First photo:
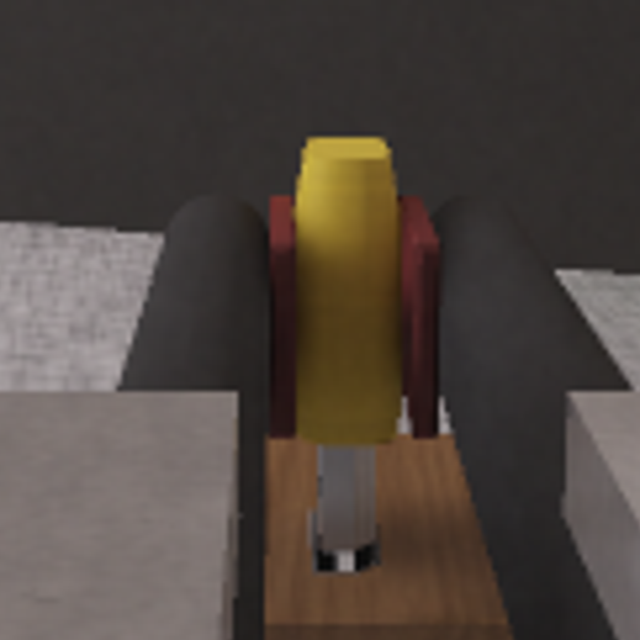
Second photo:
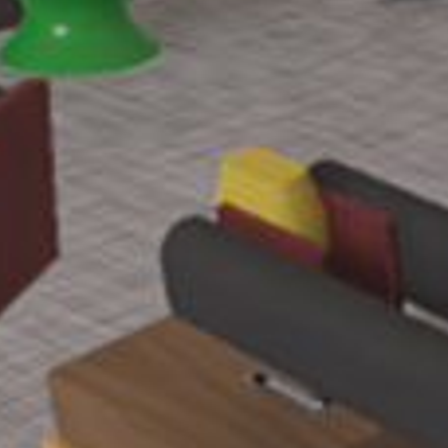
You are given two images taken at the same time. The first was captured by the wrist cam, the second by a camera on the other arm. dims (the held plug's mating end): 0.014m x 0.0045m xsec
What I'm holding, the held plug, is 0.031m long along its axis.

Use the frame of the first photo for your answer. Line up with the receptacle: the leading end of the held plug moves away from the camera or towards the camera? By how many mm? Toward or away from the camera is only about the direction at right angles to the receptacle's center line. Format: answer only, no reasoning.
0 mm
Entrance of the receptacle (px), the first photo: x=344, y=541
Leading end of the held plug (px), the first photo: x=344, y=523
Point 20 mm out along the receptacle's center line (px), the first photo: x=346, y=308
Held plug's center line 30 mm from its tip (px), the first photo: x=347, y=166
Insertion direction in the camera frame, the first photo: [0.00, 0.98, 0.22]
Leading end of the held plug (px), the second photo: x=294, y=378
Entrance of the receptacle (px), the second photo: x=294, y=388
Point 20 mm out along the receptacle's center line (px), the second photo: x=276, y=256
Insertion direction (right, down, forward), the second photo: [0.05, 0.90, 0.43]
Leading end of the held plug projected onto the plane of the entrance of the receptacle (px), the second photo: x=295, y=388
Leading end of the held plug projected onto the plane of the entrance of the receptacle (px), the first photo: x=344, y=541
